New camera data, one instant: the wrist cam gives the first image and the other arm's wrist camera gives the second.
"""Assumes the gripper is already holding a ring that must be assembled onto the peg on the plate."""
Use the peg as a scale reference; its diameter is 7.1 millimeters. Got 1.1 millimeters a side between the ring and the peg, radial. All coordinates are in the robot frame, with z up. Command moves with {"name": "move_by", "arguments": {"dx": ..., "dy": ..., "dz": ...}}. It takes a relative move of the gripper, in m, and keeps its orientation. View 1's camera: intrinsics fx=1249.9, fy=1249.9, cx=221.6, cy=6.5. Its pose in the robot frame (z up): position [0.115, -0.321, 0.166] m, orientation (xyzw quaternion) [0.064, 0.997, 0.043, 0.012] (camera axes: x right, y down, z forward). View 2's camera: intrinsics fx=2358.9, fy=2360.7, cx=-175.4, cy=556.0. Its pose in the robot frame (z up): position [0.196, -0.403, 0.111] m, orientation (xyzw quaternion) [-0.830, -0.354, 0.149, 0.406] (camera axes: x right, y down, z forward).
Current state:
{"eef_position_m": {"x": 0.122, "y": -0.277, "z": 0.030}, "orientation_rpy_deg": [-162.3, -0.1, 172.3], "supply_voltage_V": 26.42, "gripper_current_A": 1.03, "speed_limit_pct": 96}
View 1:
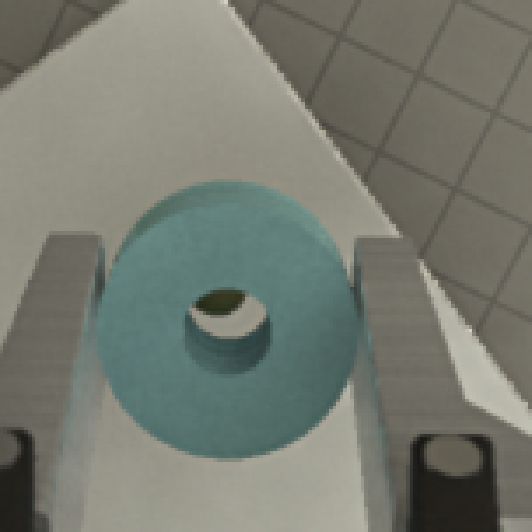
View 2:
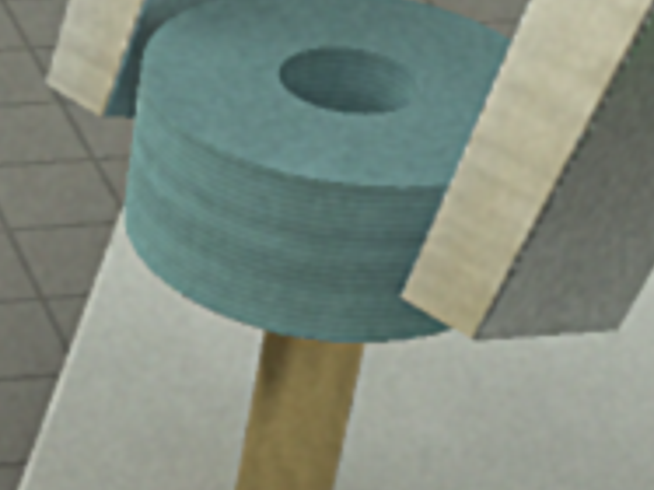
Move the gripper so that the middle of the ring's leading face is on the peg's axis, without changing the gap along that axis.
{"name": "move_by", "arguments": {"dx": 0.001, "dy": 0.000, "dz": 0.000}}
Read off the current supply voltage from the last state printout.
26.42 V
